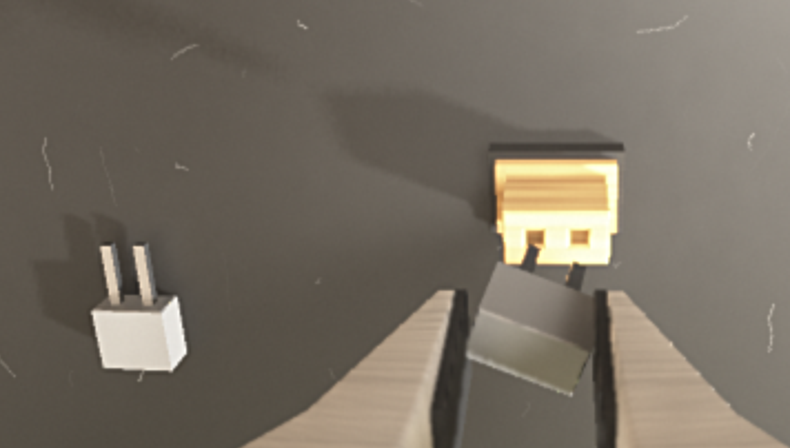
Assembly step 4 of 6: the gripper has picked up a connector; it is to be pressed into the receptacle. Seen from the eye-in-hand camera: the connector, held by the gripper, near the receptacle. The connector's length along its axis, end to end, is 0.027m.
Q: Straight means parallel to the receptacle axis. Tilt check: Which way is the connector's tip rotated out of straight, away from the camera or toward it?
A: The tip is rotated 3° away from the camera.
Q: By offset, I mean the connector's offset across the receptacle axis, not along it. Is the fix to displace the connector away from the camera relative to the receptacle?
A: Yes
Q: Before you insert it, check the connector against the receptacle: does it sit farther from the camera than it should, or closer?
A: Closer
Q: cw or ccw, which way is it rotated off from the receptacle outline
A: cw
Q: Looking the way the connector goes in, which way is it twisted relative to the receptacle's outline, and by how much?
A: Clockwise, 19°
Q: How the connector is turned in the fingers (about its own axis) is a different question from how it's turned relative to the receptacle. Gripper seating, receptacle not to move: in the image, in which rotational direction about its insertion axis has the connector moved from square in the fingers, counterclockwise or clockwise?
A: Clockwise
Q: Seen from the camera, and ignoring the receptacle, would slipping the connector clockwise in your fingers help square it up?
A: No
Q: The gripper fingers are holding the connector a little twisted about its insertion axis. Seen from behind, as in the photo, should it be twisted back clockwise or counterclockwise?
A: Counterclockwise
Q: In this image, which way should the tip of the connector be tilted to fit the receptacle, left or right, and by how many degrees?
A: Left, 9 degrees
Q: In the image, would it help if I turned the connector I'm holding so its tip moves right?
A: No
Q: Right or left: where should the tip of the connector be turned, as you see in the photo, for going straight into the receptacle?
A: left
